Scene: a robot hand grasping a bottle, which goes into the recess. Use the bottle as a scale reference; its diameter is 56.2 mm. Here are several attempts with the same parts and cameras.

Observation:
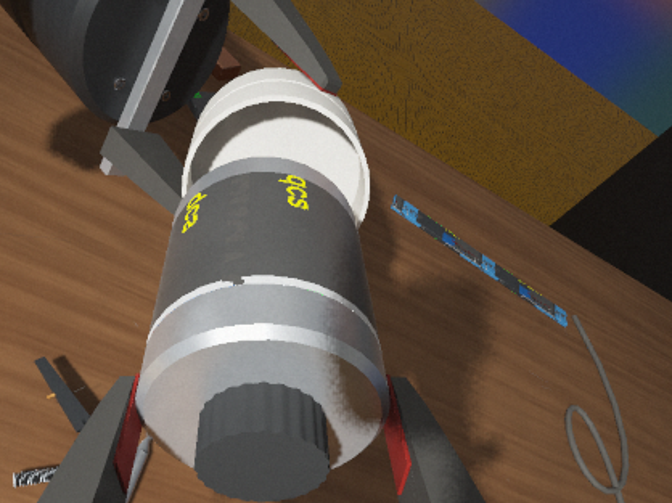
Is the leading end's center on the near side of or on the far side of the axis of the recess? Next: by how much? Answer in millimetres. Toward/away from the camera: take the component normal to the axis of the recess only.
4 mm to the far side
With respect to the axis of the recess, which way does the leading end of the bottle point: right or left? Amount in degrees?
0°
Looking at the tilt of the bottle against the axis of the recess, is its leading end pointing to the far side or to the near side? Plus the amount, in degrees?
5° to the near side
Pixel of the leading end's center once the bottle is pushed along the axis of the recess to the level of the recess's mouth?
(264, 210)
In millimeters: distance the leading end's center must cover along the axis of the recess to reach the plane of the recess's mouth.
22 mm

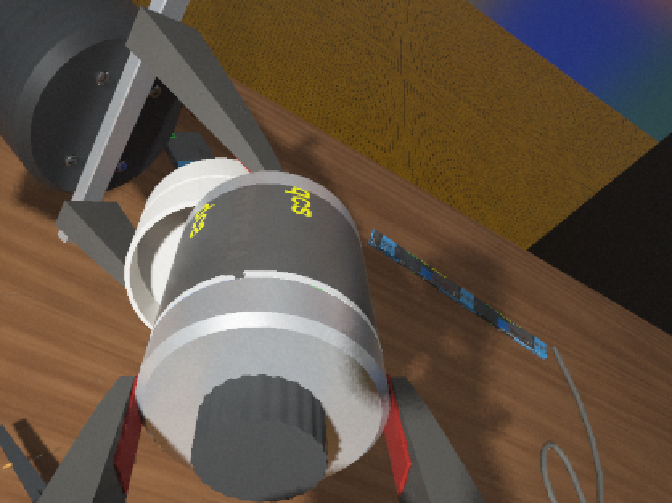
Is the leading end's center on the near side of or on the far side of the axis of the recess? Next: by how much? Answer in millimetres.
13 mm to the near side
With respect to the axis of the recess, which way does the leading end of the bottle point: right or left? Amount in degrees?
2° right
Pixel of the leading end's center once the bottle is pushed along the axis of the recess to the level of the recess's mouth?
(270, 256)
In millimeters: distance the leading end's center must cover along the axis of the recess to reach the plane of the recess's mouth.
1 mm

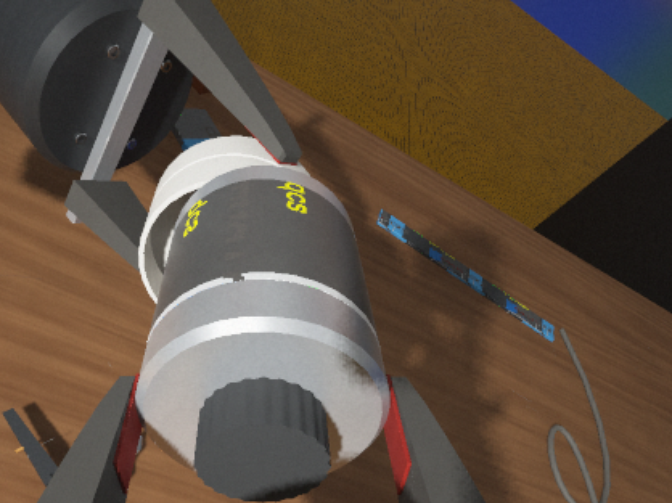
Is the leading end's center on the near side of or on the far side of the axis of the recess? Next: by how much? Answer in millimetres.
9 mm to the near side
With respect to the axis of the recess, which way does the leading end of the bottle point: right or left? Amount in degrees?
0°
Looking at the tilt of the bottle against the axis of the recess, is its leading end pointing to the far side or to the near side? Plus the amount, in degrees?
0°
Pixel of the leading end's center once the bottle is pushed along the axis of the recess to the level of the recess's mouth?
(264, 248)
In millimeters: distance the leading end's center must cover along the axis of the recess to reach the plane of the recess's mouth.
2 mm

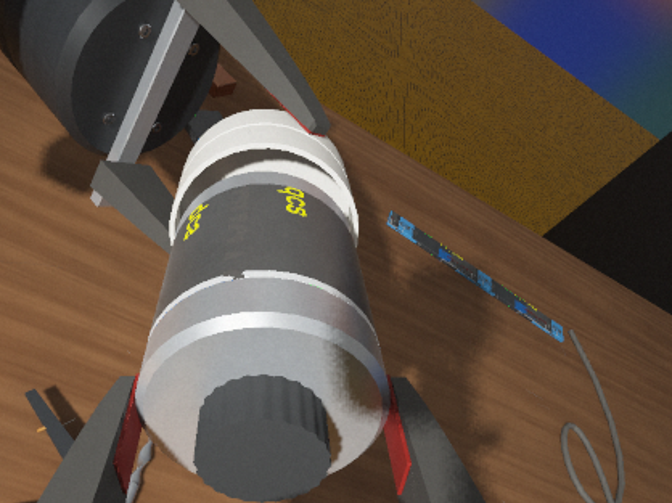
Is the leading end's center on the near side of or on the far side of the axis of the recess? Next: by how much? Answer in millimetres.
0 mm
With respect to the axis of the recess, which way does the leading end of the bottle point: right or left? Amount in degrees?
0°
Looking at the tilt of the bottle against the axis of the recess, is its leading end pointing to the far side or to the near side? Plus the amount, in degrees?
0°
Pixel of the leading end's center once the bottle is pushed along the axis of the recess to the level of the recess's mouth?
(264, 240)
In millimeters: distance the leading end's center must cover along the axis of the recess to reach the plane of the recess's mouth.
11 mm

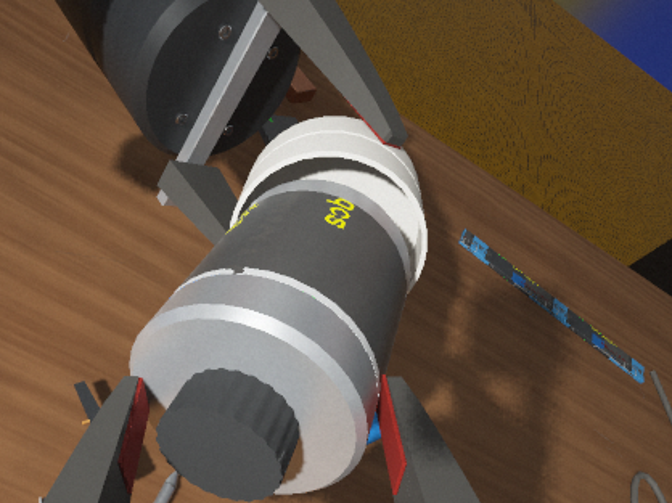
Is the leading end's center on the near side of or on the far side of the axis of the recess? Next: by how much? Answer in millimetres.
3 mm to the far side
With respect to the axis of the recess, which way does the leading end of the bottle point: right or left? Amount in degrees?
11° right
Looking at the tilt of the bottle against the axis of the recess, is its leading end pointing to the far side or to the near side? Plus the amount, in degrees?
0°
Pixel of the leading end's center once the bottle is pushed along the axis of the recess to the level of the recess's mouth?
(320, 259)
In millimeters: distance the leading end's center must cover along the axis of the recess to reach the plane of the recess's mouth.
5 mm

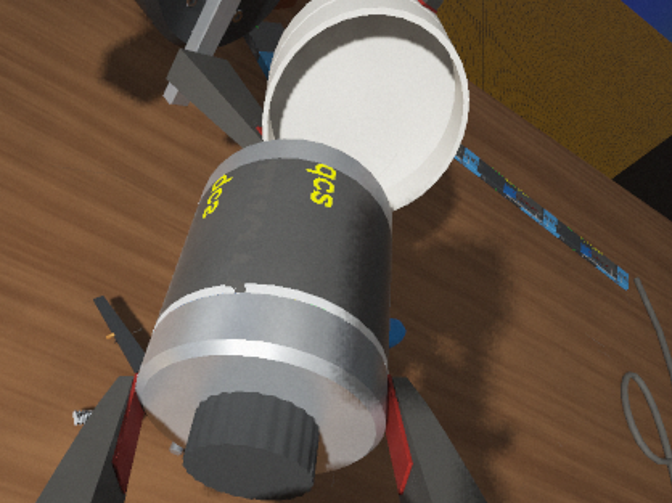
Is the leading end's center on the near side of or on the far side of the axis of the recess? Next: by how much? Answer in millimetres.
13 mm to the far side
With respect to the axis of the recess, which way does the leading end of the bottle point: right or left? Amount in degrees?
6° right
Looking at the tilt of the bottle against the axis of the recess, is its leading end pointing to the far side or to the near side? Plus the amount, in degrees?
7° to the near side
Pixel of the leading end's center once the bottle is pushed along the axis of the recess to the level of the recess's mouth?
(297, 176)
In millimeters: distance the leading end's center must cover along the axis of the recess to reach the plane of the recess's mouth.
29 mm

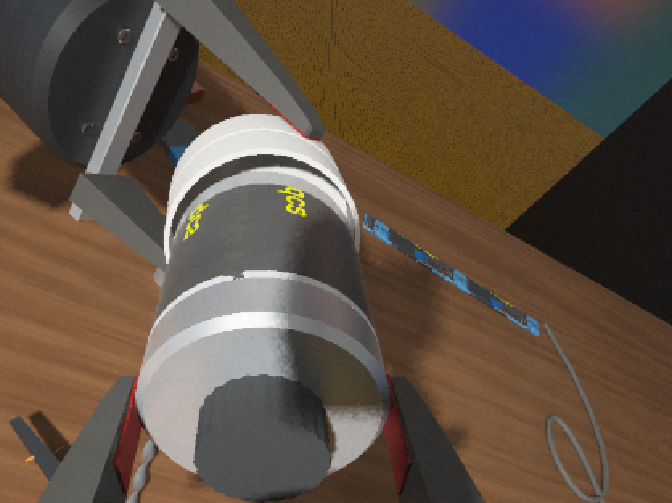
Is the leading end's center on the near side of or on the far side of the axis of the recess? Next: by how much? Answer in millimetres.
1 mm to the far side
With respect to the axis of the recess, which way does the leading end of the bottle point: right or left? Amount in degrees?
5° right
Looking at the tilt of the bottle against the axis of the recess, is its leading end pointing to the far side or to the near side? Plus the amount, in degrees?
0°
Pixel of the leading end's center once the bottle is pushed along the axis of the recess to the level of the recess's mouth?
(263, 253)
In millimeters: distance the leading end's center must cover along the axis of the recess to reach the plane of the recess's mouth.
3 mm

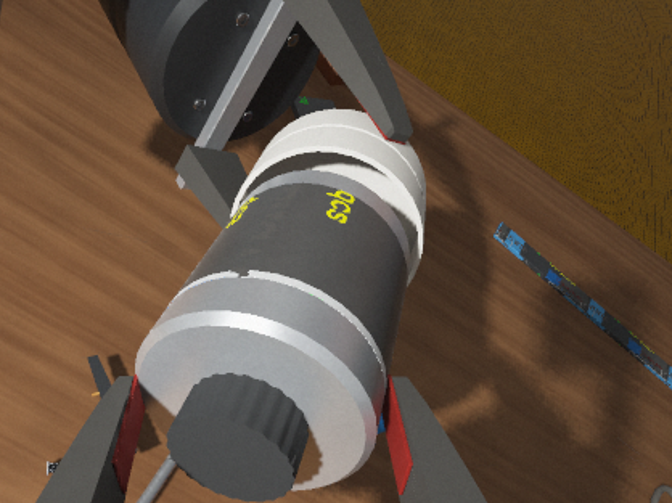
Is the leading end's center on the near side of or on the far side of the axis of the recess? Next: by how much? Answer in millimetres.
0 mm
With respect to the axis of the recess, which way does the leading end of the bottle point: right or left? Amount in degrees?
3° right
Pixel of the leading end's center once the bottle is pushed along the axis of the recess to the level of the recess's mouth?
(322, 244)
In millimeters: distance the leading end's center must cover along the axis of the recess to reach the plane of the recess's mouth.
8 mm
